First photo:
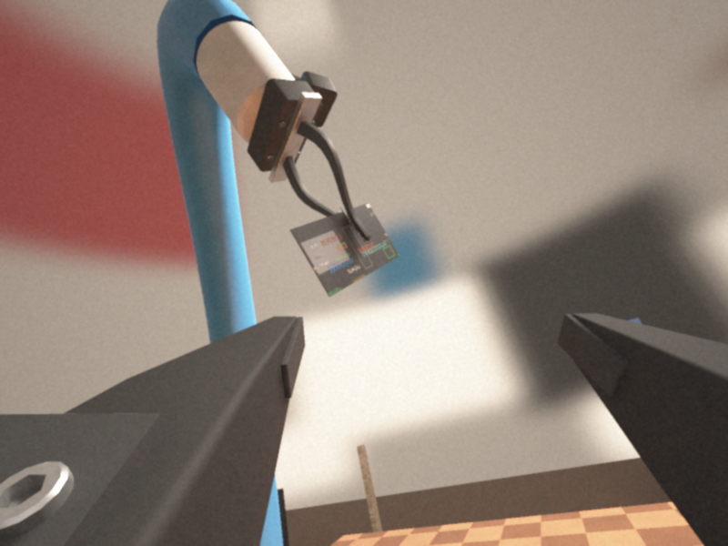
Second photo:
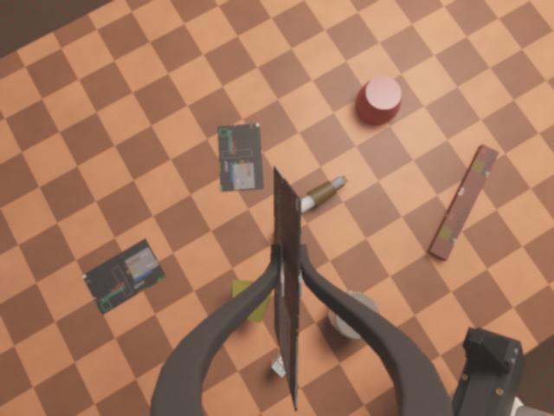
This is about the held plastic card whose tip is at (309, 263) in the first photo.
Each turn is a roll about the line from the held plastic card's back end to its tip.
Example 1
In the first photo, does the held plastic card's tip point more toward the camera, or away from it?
toward

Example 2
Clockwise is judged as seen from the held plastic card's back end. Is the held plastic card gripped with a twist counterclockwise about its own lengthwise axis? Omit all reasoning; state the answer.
yes

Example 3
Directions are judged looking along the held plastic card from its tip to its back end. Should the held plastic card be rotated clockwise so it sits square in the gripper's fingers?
no
